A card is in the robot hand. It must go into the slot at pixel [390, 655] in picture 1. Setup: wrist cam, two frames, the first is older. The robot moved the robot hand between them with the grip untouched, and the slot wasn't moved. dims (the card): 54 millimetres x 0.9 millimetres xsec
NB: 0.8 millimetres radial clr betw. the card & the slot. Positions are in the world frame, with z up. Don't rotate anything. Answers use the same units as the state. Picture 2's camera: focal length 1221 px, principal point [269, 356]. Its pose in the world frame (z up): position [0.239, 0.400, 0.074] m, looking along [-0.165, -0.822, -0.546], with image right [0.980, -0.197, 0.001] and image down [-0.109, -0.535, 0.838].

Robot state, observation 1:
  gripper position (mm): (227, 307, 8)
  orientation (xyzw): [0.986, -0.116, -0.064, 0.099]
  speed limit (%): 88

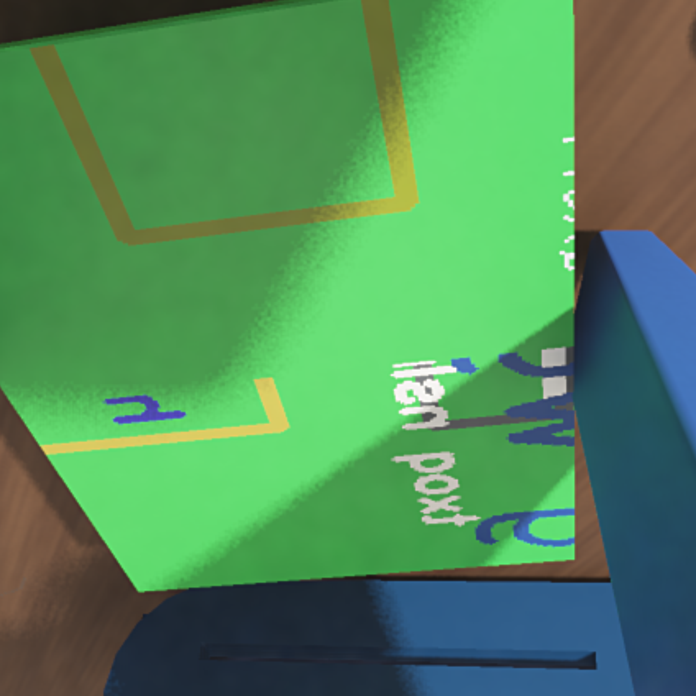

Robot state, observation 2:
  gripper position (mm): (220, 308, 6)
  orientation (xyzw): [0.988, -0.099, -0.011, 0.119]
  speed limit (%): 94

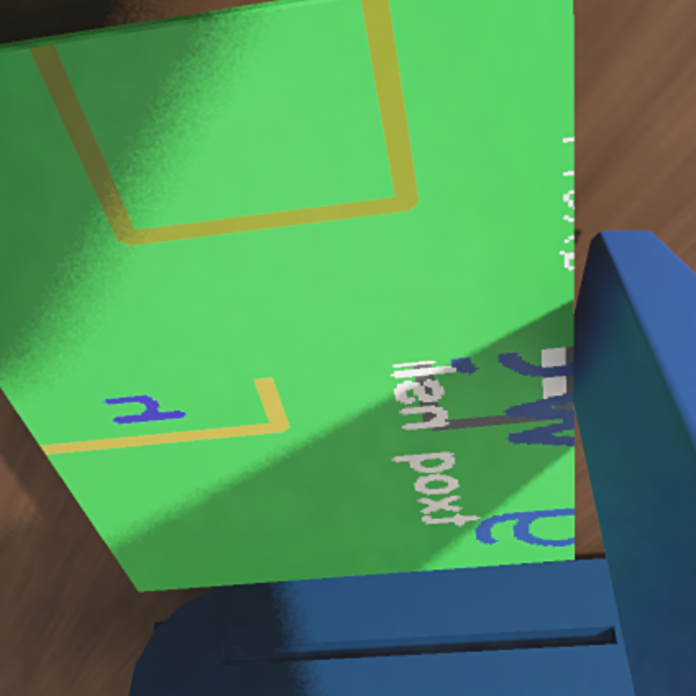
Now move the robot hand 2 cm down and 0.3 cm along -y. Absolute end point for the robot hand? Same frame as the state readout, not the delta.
(220, 305, -14)
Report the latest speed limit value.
94%
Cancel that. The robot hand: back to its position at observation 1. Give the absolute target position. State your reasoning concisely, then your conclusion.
Now at (220, 308, 6)
Move by (7, -1, 2)
x: 220 + 7 = 227
y: 308 - 1 = 307
z: 6 + 2 = 8
So: (227, 307, 8)
